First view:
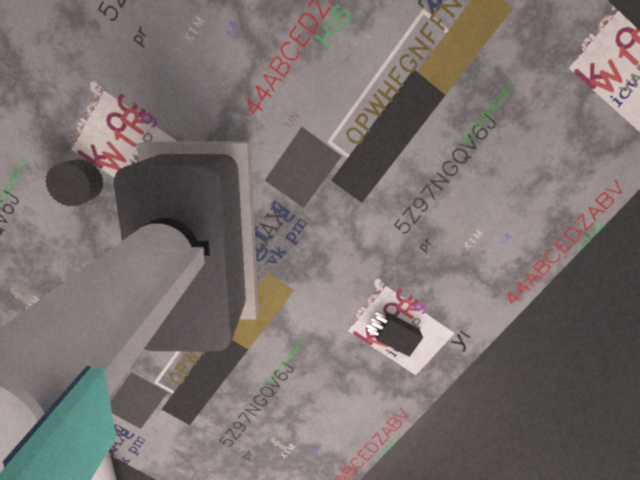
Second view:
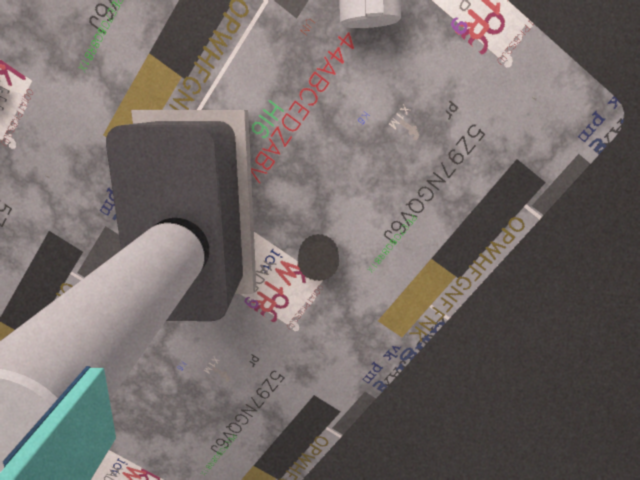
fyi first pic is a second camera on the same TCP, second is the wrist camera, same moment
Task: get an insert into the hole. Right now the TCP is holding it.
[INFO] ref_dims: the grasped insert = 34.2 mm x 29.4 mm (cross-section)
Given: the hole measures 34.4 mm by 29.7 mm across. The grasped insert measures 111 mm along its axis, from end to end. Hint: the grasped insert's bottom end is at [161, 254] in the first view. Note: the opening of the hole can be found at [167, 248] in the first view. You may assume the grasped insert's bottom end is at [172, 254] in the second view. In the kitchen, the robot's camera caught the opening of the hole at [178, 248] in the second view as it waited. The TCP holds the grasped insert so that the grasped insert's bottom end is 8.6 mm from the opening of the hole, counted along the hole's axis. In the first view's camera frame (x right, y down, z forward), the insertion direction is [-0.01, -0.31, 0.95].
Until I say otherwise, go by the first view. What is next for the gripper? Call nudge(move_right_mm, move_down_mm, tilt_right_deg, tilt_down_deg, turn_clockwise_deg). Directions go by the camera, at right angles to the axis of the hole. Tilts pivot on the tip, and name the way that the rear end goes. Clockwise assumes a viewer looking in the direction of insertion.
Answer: nudge(0.0, 0.0, 0, 0, 0)
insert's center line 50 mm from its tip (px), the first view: [110, 303]
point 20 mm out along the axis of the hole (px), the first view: [152, 263]
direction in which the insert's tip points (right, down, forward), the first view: [0.00, -0.30, 0.95]
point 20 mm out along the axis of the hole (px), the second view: [163, 263]
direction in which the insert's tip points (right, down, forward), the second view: [0.00, -0.30, 0.95]
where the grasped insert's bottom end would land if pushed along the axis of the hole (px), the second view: [178, 248]
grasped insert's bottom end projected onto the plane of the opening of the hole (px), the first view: [167, 248]
